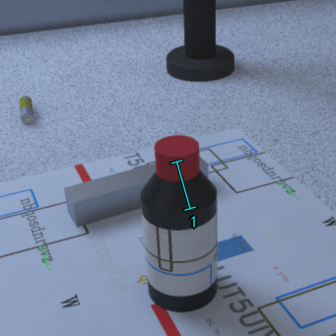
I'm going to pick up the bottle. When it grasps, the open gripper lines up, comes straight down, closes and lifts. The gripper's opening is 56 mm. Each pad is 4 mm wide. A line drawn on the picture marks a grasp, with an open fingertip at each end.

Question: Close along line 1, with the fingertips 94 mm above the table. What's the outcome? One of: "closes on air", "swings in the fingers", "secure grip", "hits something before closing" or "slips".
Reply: secure grip
